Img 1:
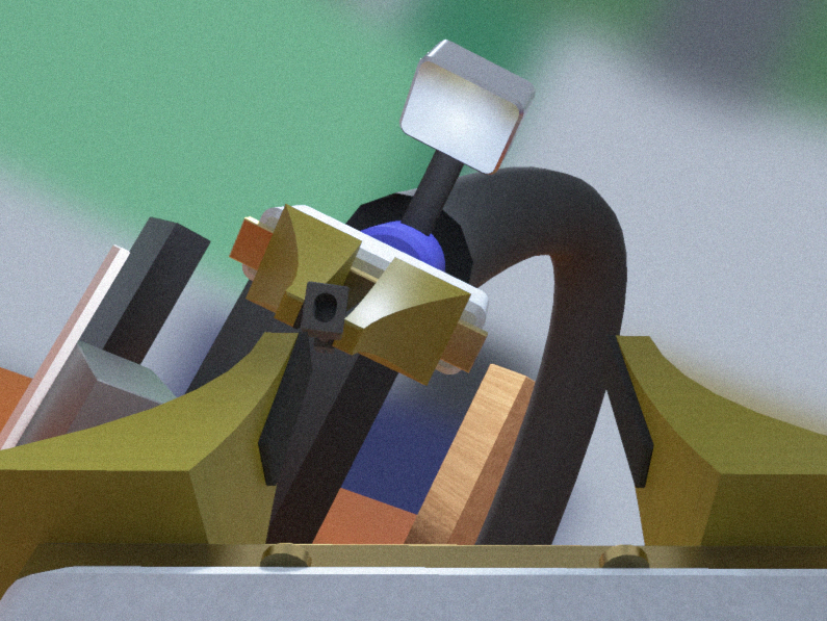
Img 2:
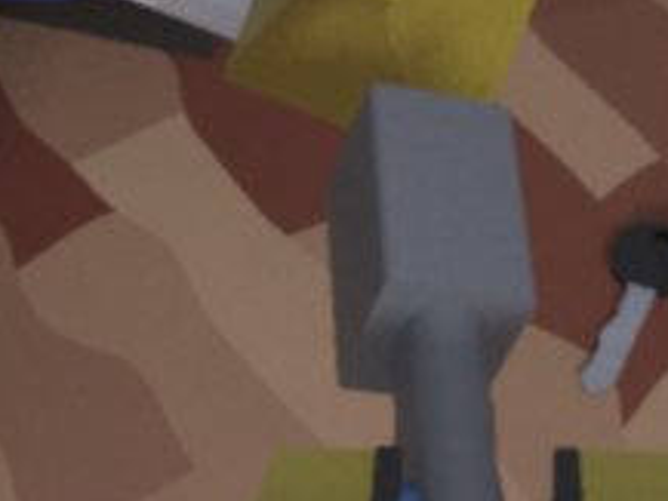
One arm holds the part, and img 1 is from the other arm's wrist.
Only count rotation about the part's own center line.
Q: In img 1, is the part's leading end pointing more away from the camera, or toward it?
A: Toward
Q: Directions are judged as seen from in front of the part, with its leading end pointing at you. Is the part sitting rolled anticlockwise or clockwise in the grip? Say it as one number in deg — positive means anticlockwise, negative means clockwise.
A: 19.0
